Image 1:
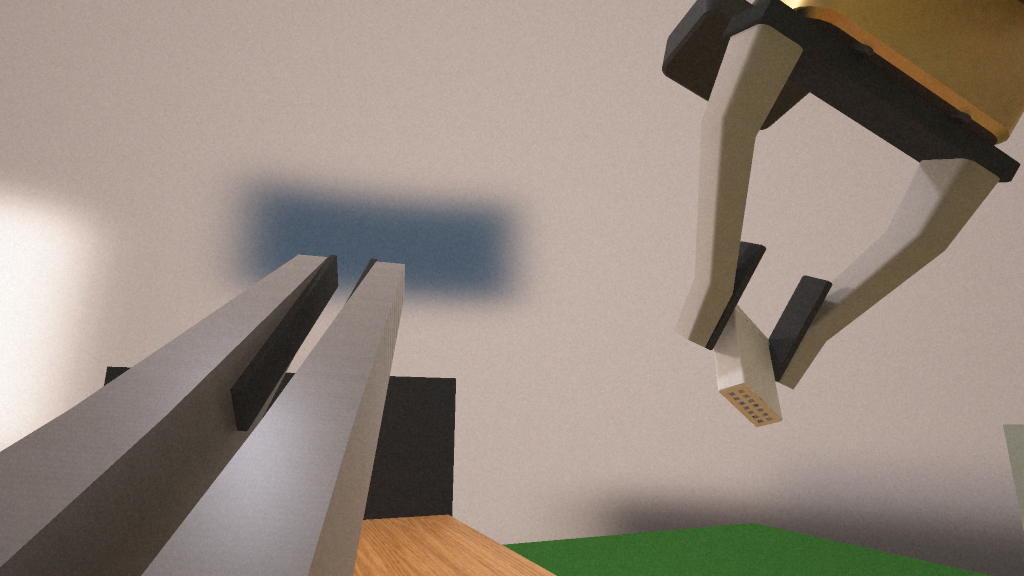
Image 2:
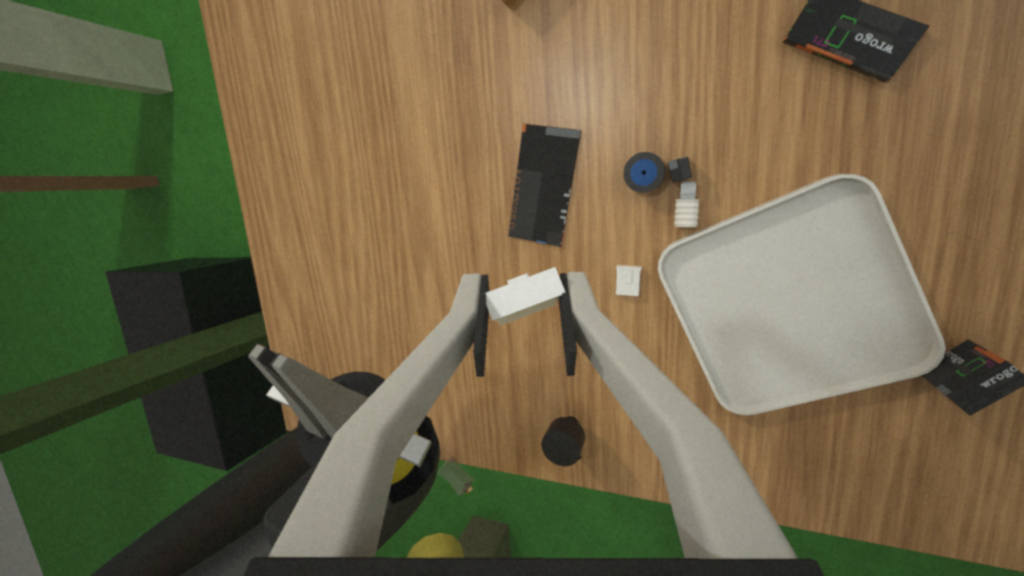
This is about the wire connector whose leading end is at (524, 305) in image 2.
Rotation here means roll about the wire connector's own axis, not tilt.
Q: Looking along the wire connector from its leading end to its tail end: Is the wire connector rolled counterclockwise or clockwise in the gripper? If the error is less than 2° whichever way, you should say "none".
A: Clockwise
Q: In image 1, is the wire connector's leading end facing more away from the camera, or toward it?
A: Toward
